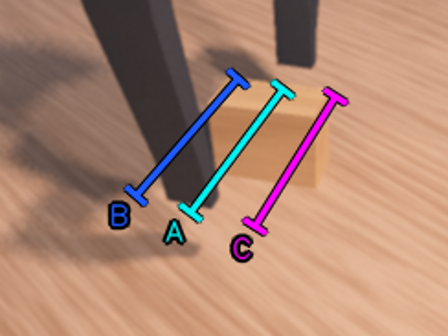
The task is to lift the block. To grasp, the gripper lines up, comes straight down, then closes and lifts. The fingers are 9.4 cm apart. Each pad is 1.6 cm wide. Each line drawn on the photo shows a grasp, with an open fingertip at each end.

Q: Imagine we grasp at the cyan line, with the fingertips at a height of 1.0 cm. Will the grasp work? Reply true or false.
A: true
